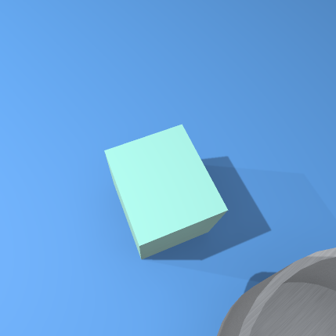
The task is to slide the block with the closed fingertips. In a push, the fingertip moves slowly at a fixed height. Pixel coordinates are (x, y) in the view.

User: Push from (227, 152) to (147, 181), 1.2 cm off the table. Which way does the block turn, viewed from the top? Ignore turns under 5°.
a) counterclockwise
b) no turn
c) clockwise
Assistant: a
